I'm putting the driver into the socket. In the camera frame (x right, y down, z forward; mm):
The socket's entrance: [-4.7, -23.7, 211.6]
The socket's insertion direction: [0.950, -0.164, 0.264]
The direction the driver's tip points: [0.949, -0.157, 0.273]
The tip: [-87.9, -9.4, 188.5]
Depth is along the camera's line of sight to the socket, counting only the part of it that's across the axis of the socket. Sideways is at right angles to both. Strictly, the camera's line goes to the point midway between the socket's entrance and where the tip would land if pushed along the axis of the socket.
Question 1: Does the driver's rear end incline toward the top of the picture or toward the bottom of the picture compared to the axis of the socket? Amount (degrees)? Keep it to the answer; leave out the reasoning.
0°
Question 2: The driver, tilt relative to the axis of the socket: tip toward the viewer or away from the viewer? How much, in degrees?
0°
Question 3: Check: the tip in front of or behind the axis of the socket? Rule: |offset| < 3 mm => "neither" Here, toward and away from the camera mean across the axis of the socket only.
neither
